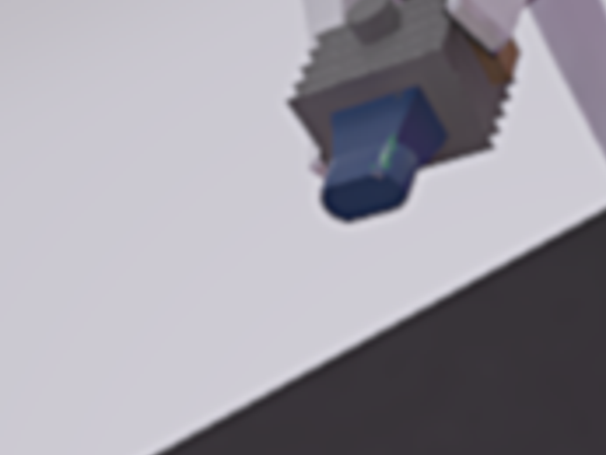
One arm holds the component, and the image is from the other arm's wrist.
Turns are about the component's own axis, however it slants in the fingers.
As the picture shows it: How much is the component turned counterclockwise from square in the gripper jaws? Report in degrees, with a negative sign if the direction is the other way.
-23

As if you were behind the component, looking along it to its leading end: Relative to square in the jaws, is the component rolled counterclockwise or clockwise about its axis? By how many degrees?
Counterclockwise, 23°
